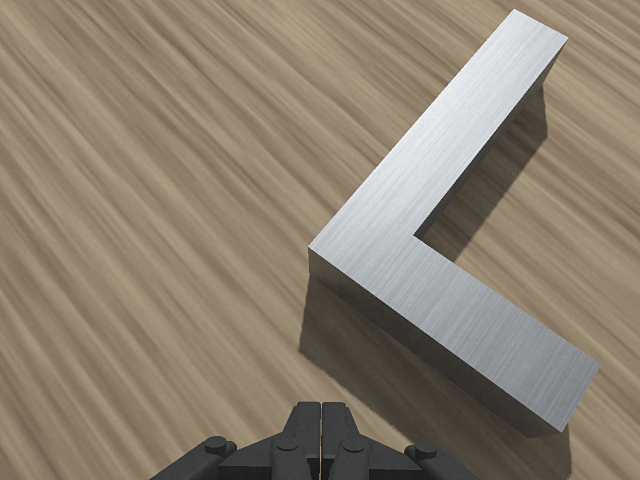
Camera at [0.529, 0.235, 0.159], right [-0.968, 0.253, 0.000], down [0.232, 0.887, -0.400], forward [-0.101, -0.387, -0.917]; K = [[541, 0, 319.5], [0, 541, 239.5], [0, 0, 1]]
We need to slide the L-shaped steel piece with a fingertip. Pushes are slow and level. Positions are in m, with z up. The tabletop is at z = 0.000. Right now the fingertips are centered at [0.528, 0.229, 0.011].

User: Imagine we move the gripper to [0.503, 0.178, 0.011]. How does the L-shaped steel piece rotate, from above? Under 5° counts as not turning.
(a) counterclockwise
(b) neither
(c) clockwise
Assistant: c
